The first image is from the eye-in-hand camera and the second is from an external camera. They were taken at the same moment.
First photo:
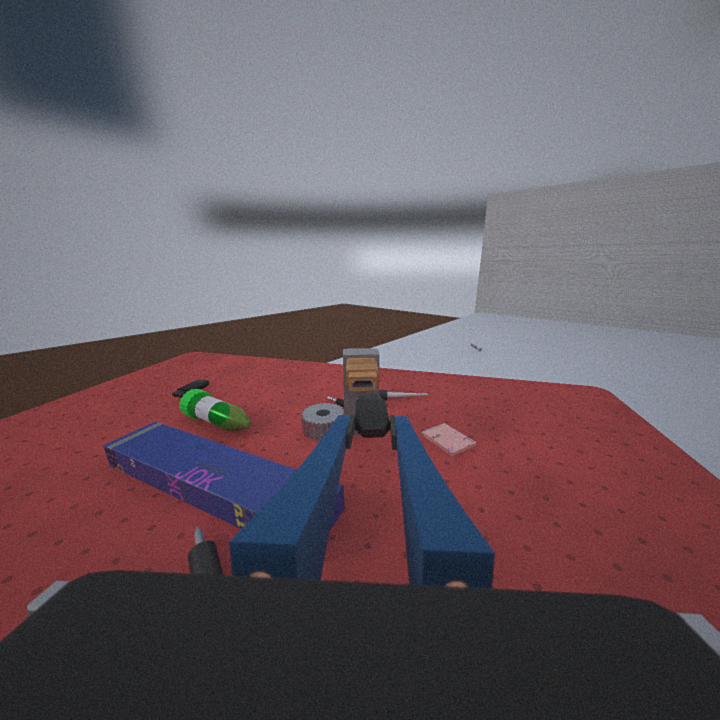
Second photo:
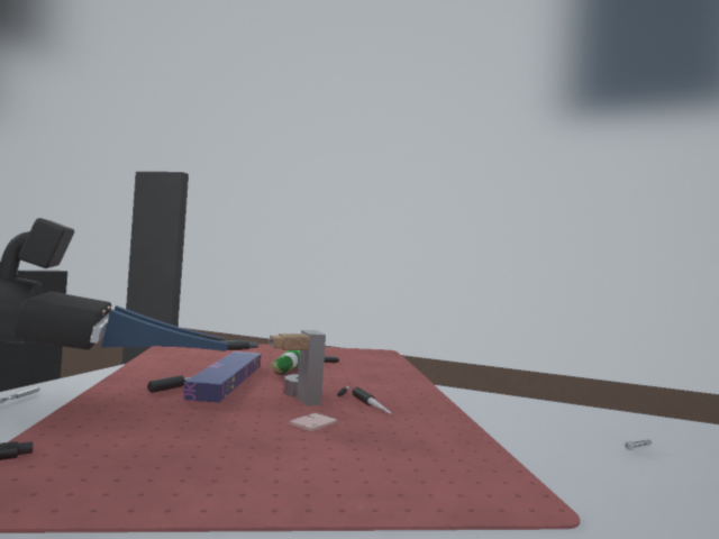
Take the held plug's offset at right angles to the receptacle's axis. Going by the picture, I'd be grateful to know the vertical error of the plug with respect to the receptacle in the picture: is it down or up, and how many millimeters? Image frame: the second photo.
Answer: Down, 3.0 mm
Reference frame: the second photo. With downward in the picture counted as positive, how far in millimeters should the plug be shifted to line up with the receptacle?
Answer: -3.0 mm
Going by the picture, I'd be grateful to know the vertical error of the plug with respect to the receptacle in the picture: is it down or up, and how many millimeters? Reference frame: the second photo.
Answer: Down, 3.0 mm
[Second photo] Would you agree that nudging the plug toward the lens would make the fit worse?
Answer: Yes
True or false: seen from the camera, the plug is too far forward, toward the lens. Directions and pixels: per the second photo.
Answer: True
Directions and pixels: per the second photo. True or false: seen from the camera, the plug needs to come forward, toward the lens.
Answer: False
